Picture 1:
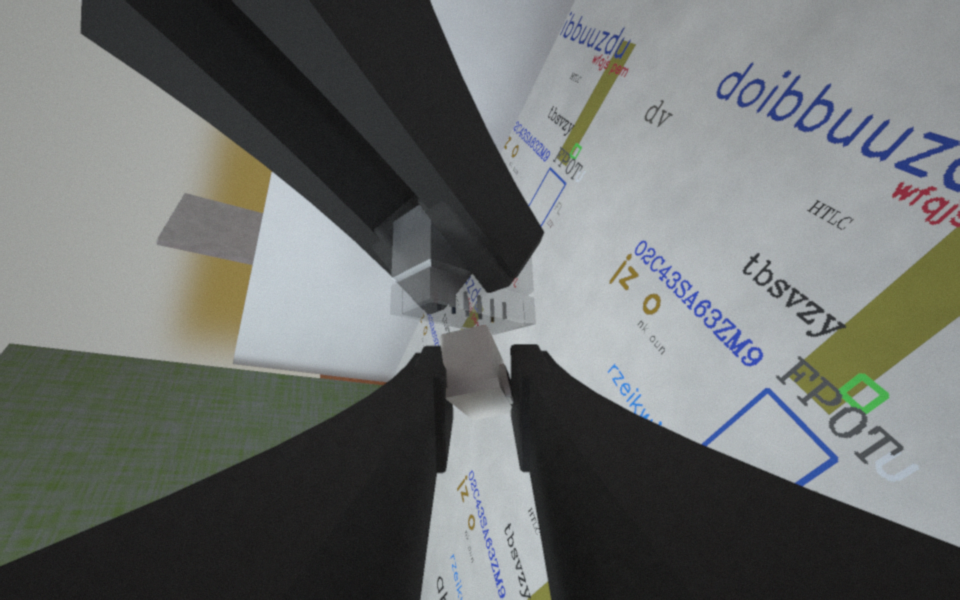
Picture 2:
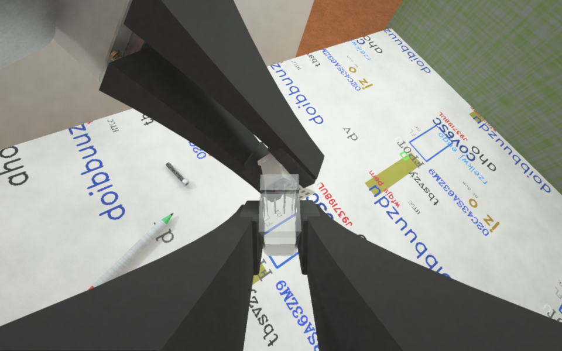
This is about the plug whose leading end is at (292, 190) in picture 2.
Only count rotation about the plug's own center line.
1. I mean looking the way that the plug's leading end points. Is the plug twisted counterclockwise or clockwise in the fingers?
counterclockwise
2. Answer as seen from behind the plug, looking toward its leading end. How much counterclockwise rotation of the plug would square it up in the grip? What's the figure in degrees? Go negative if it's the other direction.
-10
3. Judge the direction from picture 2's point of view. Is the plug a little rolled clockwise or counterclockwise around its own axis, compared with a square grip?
clockwise
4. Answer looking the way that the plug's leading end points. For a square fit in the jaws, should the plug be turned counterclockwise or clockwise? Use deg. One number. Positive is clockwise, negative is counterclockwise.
10
